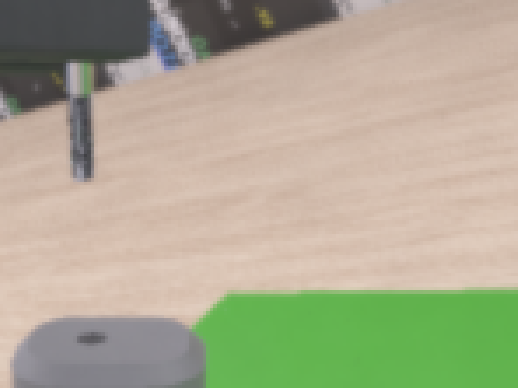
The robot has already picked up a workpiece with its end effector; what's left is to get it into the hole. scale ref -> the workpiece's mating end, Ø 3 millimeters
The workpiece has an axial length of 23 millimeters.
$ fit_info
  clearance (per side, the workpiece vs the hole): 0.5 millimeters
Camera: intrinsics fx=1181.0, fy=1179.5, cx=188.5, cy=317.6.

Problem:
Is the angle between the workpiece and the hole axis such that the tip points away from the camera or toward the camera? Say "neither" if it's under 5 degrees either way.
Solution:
Away
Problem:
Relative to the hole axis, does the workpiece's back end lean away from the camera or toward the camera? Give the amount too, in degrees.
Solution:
Toward, 20 degrees
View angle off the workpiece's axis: 57 degrees
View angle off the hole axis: 69 degrees
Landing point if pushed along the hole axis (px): [87, 334]
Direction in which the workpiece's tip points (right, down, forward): [-0.03, 0.77, 0.64]
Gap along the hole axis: 21.1 mm
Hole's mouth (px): [92, 338]
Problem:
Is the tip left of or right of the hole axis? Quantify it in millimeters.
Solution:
Left, 0.6 mm
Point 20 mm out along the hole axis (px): [87, 188]
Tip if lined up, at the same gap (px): [87, 178]
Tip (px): [82, 176]
